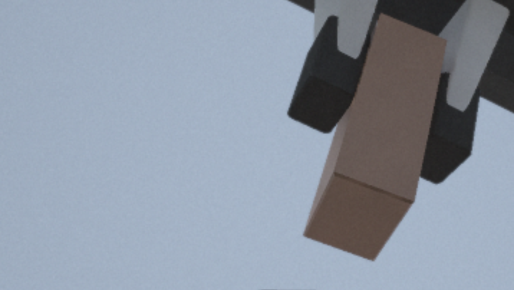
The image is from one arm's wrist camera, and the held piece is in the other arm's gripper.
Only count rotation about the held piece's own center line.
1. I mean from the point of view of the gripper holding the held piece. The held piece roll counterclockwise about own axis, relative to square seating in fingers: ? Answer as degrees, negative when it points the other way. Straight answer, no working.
-7
